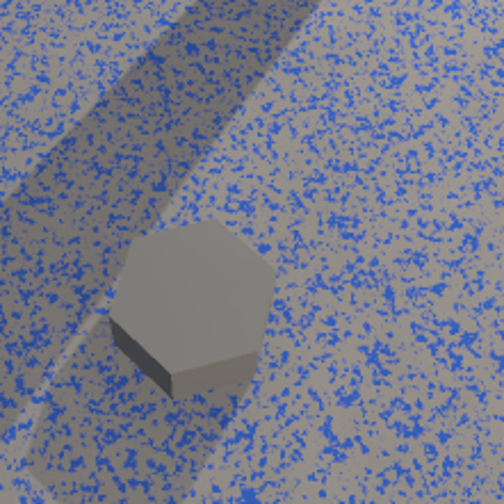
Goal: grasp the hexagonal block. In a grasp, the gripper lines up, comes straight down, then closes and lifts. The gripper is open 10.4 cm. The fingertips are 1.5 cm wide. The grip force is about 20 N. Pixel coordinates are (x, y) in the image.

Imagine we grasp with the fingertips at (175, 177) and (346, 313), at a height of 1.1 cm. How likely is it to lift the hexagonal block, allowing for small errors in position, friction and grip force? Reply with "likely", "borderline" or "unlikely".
unlikely
